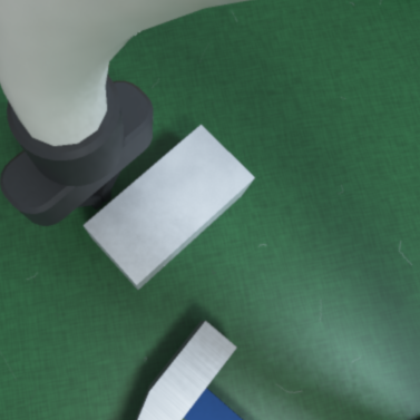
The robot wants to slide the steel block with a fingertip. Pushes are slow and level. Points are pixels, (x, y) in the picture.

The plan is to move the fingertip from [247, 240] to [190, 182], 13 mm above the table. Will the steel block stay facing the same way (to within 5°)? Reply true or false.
false
